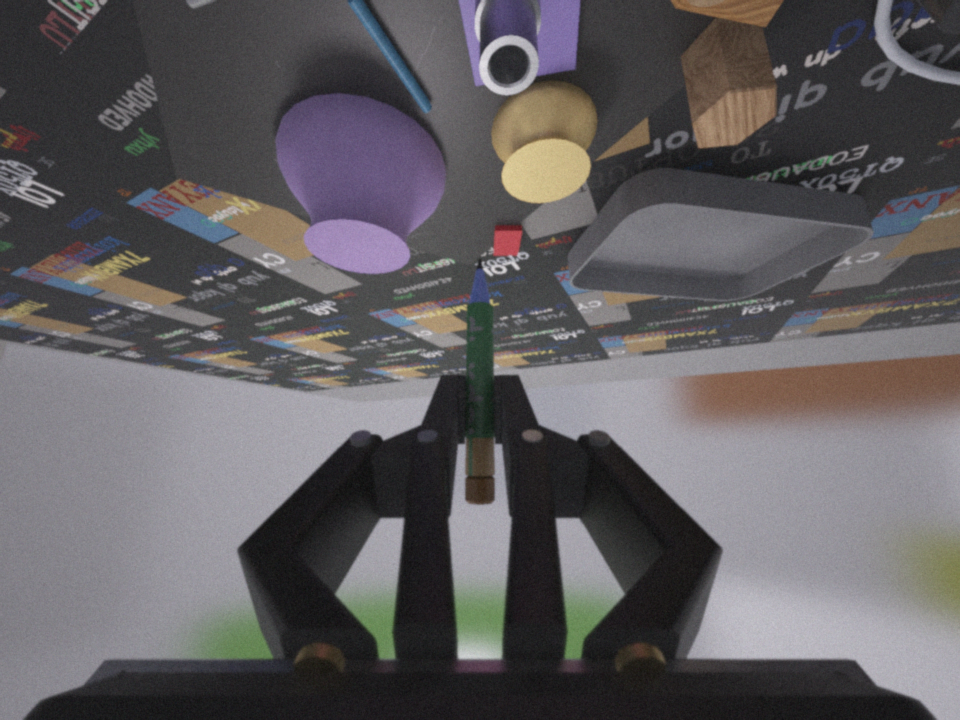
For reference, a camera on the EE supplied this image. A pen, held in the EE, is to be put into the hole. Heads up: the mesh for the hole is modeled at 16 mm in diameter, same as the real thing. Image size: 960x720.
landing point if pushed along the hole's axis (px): (480, 81)
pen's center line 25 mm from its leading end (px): (480, 322)
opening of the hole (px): (508, 67)
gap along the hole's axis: 84 mm
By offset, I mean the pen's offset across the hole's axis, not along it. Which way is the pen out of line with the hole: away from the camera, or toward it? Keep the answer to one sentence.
It is out of line away from the camera.
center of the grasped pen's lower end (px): (480, 259)
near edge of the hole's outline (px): (509, 46)
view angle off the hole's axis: 38°
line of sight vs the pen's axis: 61°
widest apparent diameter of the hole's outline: 41 px
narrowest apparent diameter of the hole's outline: 37 px
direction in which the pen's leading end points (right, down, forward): [0.00, -0.97, 0.24]
